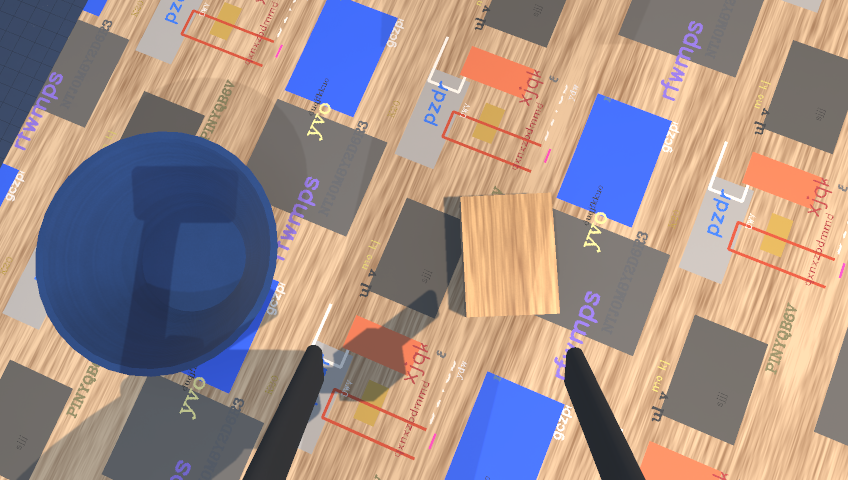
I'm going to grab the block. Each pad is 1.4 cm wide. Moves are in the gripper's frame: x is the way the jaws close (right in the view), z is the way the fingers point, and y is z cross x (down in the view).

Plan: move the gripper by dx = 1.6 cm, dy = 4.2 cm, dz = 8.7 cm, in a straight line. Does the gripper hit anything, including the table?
No.

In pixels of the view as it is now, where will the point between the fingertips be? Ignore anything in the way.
(477, 348)

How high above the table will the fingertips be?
2.6 cm

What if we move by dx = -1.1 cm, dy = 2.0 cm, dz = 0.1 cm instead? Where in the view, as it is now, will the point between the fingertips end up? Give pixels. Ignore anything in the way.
(407, 417)

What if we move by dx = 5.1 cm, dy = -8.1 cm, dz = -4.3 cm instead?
(713, 107)

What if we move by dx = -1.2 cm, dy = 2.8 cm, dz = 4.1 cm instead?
(414, 372)

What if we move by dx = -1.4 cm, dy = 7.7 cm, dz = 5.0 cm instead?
(411, 458)

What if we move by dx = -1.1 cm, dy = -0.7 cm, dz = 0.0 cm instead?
(406, 342)

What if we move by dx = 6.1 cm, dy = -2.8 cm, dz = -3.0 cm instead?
(698, 327)

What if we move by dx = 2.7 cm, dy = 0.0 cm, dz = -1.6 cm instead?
(538, 394)

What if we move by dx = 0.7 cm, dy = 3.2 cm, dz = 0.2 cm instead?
(464, 445)
